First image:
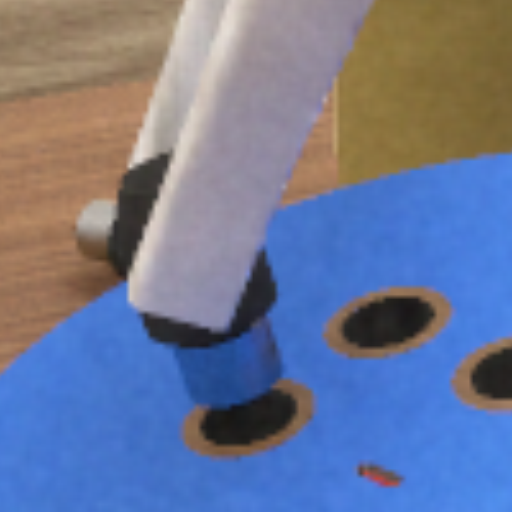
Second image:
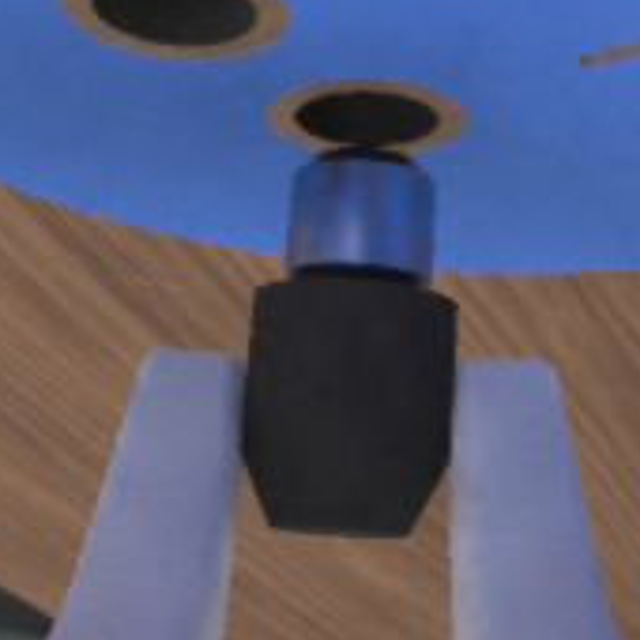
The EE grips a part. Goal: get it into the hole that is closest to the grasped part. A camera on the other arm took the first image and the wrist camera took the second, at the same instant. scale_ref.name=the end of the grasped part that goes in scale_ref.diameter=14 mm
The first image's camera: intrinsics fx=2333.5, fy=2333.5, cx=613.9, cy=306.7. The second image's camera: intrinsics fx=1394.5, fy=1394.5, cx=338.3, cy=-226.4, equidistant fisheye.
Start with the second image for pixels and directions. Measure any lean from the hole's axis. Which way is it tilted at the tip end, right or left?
right
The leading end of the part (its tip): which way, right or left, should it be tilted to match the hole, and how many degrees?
Left, 2.0°
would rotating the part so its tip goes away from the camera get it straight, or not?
yes
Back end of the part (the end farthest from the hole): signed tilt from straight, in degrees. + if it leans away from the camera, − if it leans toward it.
2.0°
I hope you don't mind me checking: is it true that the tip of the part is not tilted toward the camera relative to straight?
No
